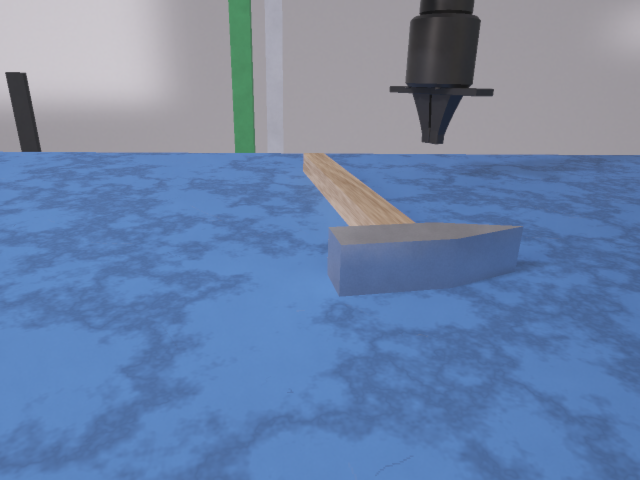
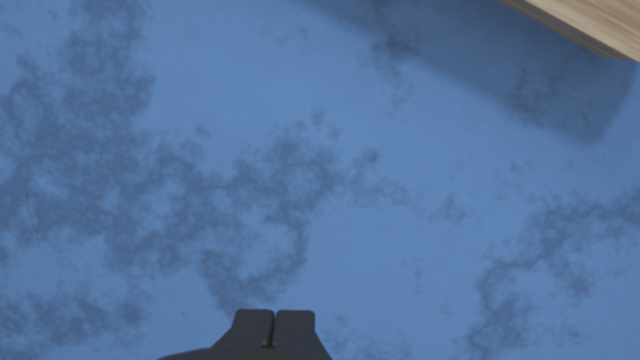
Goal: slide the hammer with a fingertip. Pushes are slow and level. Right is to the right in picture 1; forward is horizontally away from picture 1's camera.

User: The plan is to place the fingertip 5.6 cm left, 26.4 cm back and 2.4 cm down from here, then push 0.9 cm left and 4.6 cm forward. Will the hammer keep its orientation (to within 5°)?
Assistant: Yes
